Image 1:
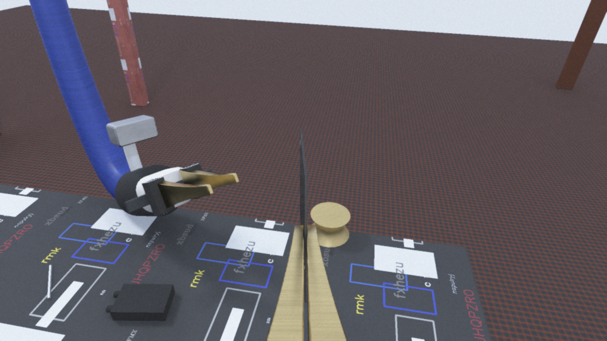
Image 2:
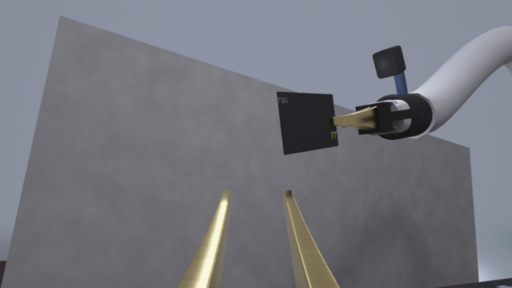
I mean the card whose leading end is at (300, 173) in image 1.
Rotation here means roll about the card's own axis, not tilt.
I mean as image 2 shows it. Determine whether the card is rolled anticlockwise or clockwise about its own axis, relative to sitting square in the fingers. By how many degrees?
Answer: 0.0 degrees
